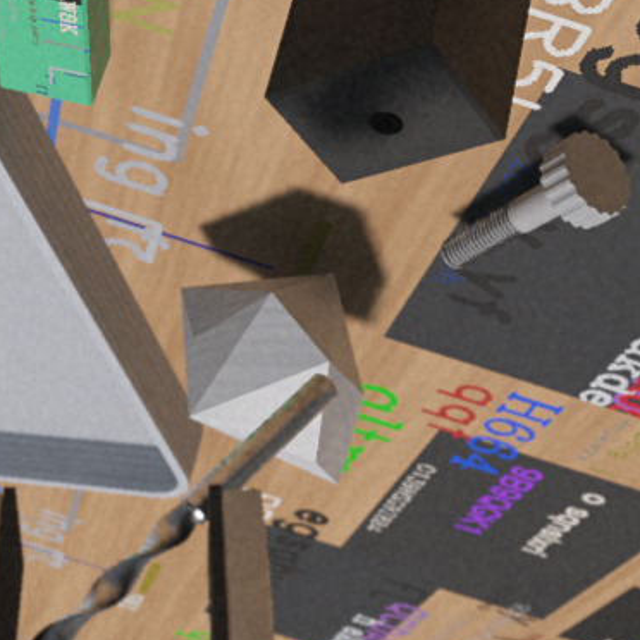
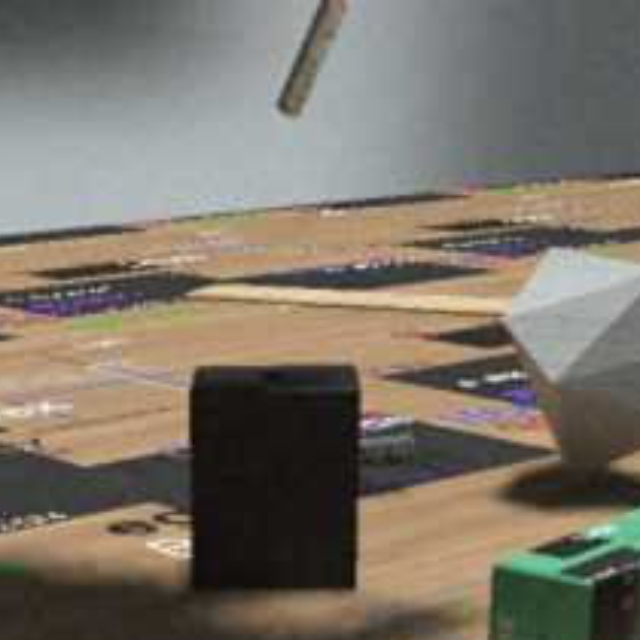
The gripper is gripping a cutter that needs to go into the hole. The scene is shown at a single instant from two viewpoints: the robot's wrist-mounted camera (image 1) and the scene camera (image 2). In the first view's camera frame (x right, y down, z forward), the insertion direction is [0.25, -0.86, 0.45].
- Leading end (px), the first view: (327, 383)
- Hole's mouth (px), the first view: (386, 123)
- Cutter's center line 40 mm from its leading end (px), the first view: (89, 608)
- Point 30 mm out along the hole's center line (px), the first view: (341, 312)
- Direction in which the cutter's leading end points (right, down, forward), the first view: [0.70, -0.63, 0.34]
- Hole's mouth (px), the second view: (272, 374)
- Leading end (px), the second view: (287, 111)
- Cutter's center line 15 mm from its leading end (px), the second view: (329, 16)
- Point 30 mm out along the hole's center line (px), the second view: (274, 171)
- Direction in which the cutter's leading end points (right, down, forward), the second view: [-0.34, 0.69, 0.64]
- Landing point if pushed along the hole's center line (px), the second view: (285, 371)
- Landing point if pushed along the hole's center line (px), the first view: (384, 140)
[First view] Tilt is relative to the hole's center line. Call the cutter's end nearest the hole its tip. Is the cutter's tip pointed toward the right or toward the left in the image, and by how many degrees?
Toward the right, 30°
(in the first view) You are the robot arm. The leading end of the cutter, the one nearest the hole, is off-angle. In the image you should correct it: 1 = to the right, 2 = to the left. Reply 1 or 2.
2
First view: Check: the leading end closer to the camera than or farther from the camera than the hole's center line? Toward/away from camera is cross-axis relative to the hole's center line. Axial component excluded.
Farther
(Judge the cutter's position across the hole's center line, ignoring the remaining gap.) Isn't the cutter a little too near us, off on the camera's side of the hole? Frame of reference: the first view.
No
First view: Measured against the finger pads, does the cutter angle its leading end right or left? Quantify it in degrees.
Right, 45°
